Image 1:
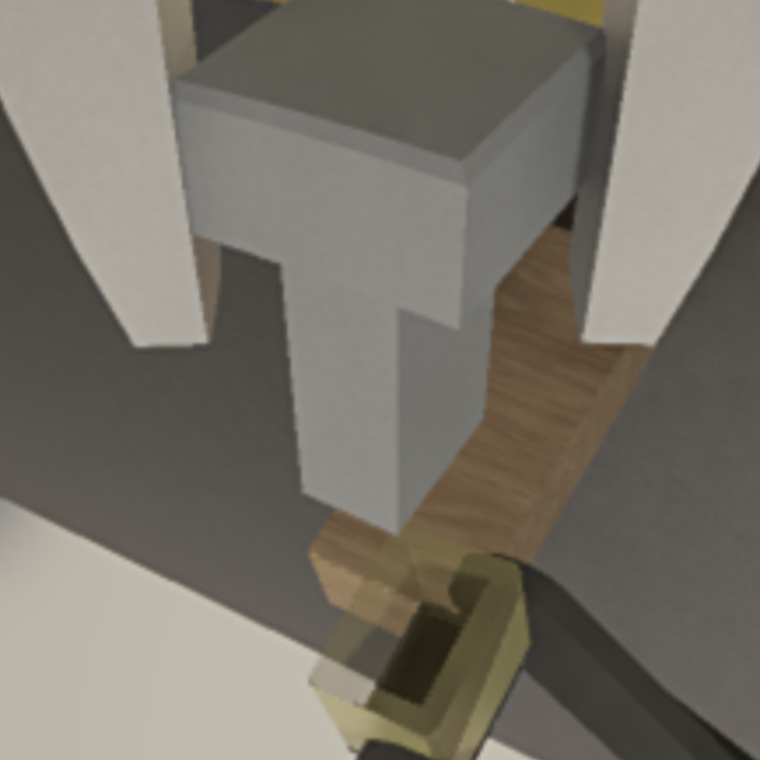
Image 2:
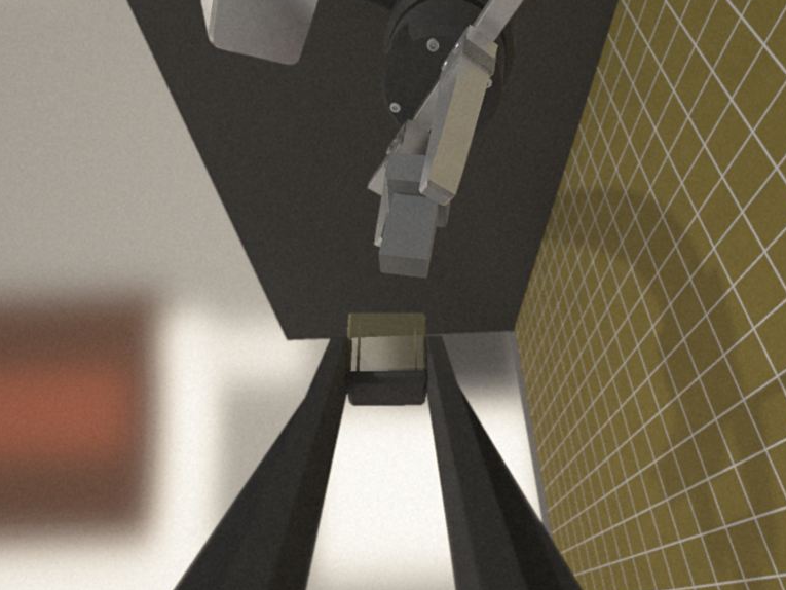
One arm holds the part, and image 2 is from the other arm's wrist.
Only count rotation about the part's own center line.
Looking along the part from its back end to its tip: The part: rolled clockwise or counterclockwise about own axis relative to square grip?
Clockwise
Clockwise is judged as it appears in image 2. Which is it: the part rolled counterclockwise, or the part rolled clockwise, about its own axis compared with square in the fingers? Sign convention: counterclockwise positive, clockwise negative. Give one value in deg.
+30
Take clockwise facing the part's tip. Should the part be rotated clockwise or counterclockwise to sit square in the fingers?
Clockwise
